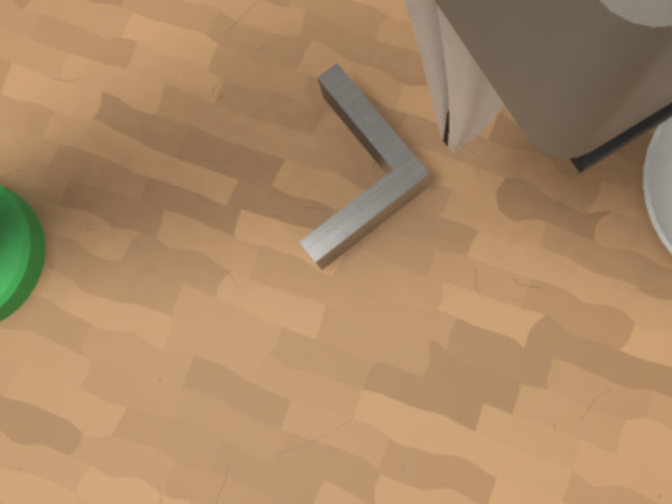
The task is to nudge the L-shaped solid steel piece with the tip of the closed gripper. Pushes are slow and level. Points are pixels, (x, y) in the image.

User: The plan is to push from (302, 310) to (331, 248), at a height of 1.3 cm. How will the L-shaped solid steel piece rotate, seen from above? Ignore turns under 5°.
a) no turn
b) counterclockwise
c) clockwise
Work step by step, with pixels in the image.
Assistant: In the image, it goes mostly up.
The center of mass is at (366, 171).
The push's line passes through the center of mass.
Pushing up, through the center of mass, slides it with almost no turn.
Answer: a
